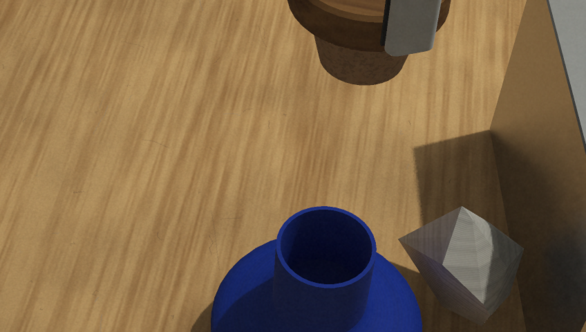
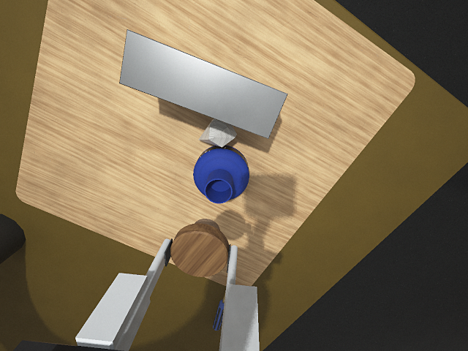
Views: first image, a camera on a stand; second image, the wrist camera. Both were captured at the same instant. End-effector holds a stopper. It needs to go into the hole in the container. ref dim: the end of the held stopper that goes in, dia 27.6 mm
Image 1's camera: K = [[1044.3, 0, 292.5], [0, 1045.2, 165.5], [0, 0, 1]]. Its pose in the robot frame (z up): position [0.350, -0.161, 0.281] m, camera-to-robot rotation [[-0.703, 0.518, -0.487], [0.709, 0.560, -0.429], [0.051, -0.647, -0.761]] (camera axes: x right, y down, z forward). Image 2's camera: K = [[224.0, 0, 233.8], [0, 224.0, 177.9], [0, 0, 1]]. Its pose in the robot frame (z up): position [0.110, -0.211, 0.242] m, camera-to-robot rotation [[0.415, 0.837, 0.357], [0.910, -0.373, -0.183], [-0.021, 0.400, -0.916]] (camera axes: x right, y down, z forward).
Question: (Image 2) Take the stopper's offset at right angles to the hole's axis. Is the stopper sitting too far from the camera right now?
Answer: No
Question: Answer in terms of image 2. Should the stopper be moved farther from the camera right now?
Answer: Yes
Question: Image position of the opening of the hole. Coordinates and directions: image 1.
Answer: (326, 245)
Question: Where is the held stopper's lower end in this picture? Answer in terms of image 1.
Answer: (361, 56)
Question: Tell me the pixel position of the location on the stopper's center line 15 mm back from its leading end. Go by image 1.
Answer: (366, 9)
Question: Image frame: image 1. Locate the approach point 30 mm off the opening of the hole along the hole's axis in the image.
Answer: (334, 182)
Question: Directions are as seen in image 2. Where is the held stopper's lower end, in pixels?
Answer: (206, 230)
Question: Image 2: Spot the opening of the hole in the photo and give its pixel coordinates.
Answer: (218, 191)
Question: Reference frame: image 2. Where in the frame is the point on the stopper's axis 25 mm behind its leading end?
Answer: (199, 253)
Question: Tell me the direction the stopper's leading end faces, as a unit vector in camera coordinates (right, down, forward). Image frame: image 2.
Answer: [0.06, -0.40, 0.92]
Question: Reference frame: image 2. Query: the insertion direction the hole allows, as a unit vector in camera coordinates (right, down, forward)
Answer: [0.02, -0.40, 0.92]
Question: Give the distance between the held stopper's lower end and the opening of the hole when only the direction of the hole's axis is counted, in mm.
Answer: 75 mm
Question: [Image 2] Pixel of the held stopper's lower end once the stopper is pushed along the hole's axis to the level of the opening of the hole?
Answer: (215, 187)
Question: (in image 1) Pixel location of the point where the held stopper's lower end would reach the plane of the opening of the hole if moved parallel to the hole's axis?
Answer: (336, 235)
